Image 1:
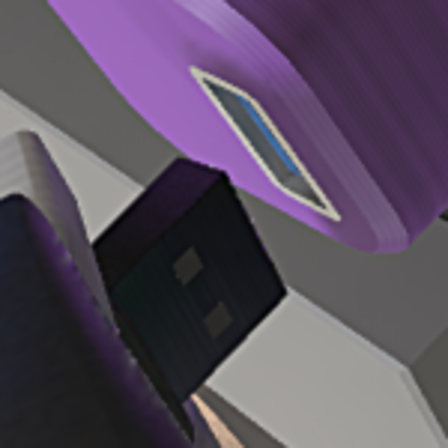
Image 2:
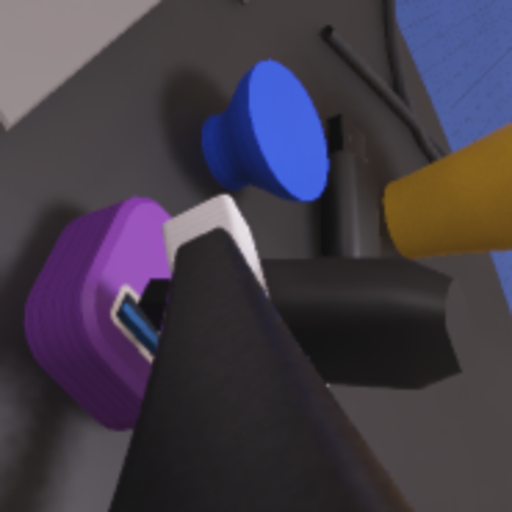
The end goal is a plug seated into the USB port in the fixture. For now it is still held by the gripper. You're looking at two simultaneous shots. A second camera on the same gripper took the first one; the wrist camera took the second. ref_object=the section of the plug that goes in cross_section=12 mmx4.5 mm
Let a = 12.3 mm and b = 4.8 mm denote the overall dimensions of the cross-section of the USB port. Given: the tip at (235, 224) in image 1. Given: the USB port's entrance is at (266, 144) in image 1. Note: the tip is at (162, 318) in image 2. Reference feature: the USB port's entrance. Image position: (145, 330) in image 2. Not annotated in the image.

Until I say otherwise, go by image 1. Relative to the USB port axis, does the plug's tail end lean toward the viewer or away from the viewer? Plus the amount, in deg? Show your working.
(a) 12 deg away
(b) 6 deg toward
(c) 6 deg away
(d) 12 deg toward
If it were straight, the plug would be seen about 79° from end-on
It's seen about 67° from end-on
Its tail end leans 79 - 67 = 12° toward the viewer, so its tip points away from the viewer
=> d
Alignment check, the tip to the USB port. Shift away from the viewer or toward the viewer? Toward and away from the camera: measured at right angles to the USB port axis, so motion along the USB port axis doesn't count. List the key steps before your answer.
Image 1: tip at (235, 224), USB port at (266, 144)
Image 2: tip at (162, 318), USB port at (145, 330)
Let g be the gap along the axis, d the offset away from image 1's camera, and s the offset to the right in image 1
s ≈ 2.1 mm
In image 1 it looks 5.2 mm out along the axis: 0.97 g + 0.23 d = 5.2
In image 2 it looks -1.1 mm across the axis (down is positive): -1.0 d - 0.05 s = -1.1
Solving: g = 5.1 mm, d = 1.0 mm
=> Toward
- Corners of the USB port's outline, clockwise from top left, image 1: (200, 75), (249, 98), (330, 211), (281, 185)
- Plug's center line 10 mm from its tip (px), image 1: (134, 327)
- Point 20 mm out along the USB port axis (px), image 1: (56, 364)
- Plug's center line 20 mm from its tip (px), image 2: (288, 322)
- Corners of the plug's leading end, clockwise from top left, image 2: (148, 277), (187, 333), (174, 358), (135, 303)
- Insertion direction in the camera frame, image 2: [-0.68, 0.22, 0.70]
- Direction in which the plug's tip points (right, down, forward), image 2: [-0.71, 0.02, 0.70]
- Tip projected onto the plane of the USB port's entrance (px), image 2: (134, 325)
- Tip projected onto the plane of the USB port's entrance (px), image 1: (288, 168)
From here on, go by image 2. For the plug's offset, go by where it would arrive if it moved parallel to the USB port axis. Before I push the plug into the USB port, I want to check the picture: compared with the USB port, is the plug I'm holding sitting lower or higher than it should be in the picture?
higher
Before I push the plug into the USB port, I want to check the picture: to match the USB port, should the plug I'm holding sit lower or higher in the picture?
lower
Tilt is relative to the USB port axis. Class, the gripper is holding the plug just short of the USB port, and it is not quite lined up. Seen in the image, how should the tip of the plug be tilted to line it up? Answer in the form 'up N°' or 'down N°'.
down 12°
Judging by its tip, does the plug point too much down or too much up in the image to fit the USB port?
up
